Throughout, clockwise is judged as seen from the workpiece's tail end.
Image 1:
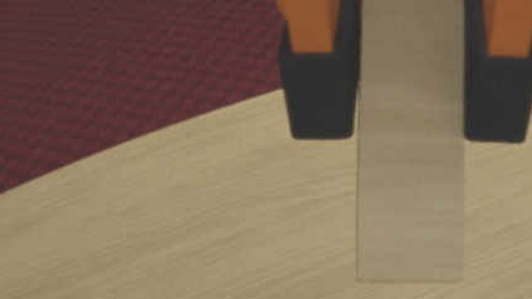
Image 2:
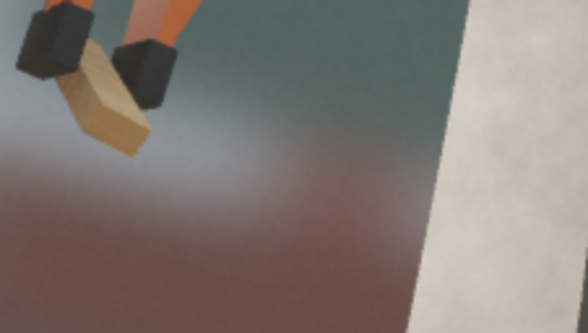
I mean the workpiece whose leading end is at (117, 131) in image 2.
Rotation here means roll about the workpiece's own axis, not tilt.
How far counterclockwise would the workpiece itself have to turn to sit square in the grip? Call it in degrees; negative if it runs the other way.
-5.9
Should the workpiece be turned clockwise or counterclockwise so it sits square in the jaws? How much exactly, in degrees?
5.9° clockwise
